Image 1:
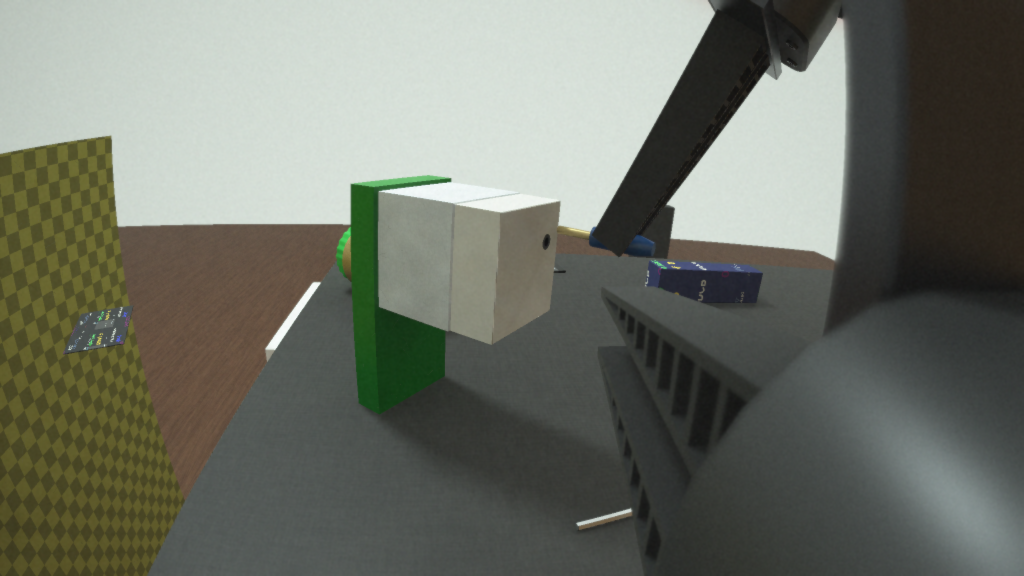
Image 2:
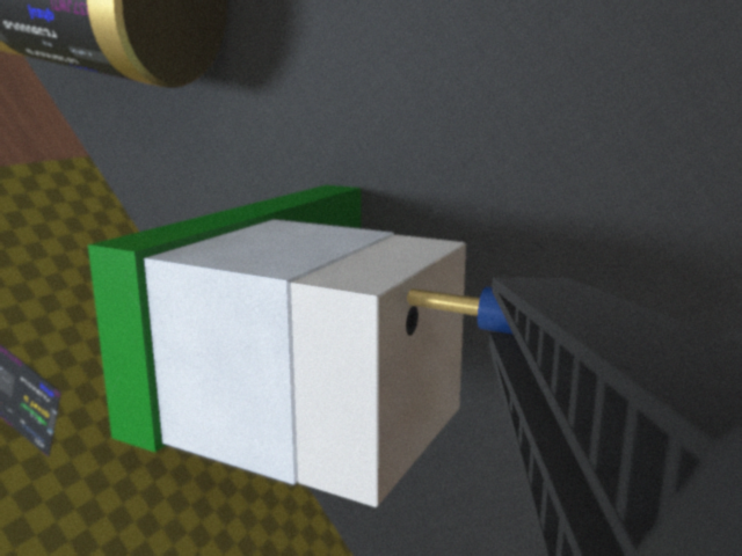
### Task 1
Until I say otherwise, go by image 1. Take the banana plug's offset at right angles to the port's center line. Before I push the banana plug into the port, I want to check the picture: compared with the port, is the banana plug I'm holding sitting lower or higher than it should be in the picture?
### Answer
higher
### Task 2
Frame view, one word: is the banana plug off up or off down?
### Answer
up
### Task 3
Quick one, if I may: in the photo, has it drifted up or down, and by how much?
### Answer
Up, 6.8 mm
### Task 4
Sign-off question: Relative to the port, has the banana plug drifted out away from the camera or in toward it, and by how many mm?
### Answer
Out away from the camera, 6.4 mm
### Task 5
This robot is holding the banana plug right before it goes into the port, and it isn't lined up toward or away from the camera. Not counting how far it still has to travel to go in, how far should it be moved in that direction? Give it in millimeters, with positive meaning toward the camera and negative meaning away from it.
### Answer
+6.4 mm
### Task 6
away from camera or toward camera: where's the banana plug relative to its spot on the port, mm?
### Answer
away from camera, 6.4 mm
